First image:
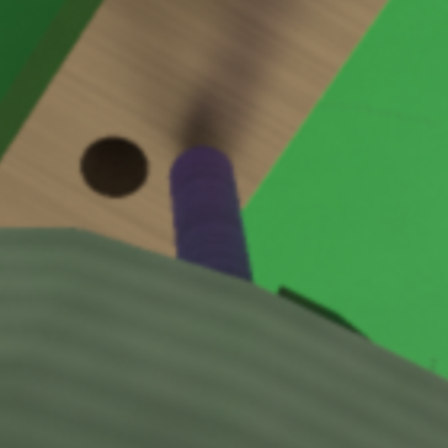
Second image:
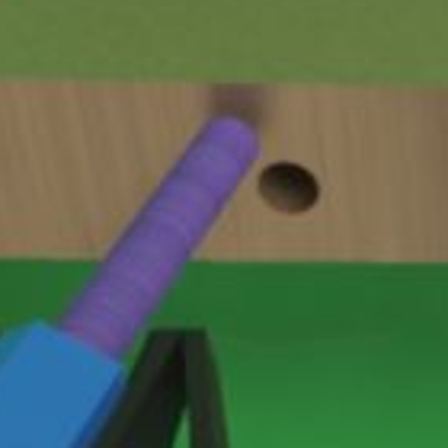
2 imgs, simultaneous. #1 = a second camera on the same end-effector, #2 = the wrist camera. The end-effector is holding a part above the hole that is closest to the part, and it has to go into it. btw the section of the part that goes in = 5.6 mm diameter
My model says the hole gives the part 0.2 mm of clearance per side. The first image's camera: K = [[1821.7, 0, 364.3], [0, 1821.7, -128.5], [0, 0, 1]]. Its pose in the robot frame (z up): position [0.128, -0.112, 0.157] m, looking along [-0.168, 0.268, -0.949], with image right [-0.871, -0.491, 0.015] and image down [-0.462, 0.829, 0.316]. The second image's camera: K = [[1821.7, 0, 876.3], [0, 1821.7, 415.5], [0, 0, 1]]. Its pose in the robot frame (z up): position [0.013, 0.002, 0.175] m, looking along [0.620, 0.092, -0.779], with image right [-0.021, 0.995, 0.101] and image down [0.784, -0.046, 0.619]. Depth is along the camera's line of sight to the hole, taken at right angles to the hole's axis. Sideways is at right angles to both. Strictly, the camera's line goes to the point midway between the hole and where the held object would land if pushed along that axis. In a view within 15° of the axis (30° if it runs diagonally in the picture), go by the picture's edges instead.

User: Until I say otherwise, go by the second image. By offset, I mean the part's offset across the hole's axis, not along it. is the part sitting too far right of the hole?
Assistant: no
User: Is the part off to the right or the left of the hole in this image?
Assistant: The left
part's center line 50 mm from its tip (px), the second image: (26, 429)
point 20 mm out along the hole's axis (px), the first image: (84, 290)
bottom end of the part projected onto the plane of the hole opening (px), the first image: (203, 163)
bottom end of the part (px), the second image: (230, 141)
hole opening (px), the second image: (288, 188)
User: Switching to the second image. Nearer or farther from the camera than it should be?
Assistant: nearer
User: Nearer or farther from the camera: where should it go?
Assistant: farther
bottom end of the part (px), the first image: (201, 174)
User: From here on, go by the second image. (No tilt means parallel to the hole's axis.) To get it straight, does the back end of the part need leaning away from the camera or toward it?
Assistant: Away from the camera
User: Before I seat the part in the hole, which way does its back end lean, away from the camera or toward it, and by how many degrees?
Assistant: Toward the camera, by 2.3 degrees.
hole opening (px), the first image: (114, 167)
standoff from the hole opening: 2.0 mm
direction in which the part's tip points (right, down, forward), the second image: [0.00, -0.55, 0.84]
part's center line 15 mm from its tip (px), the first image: (212, 257)
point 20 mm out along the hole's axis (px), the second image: (255, 303)
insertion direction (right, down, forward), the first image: [-0.02, -0.32, 0.95]
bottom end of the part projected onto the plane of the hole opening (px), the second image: (234, 131)
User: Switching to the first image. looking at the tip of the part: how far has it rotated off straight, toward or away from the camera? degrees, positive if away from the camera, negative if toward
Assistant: +4.1°
